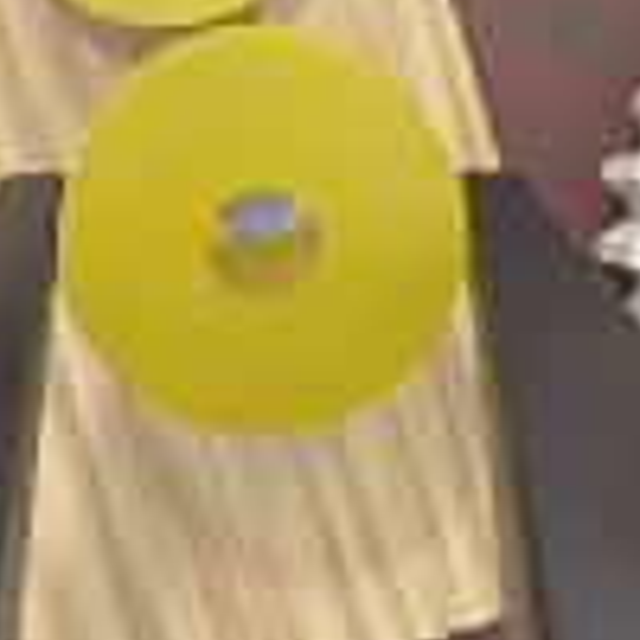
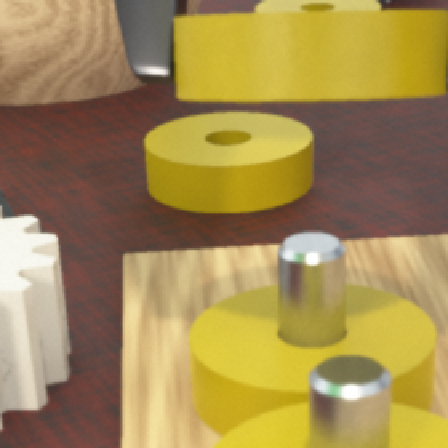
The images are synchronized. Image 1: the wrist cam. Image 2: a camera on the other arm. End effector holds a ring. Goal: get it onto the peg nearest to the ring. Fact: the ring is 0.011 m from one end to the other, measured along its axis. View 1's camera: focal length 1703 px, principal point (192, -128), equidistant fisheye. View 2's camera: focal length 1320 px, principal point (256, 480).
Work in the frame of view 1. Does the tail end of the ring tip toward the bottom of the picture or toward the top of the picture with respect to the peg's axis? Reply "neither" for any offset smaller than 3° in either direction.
down

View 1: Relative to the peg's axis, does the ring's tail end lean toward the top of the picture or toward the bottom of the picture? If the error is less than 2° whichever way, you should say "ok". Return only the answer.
down

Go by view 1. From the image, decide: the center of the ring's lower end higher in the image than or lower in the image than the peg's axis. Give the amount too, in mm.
lower, 2 mm

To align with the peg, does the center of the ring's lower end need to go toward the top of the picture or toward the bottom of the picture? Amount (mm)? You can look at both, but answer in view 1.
up, 2 mm

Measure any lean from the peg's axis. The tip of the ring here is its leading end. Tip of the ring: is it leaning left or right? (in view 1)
Left.

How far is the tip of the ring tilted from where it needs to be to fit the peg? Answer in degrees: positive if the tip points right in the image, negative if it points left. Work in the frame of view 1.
-2°

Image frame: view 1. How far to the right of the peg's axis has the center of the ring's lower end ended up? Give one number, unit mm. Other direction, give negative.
0
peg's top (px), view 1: (258, 193)
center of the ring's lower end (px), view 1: (258, 213)
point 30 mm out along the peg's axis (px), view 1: (258, 195)
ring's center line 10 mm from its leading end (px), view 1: (262, 241)
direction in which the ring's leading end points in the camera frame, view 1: [0.00, -0.06, 1.00]
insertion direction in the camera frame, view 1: [0.04, 0.18, 0.98]
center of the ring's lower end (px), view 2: (312, 96)
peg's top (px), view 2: (311, 243)
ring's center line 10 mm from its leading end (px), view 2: (311, 21)
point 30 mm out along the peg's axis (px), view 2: (309, 37)
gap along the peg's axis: 21 mm
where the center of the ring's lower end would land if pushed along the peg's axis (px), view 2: (313, 238)
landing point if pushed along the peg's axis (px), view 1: (258, 209)
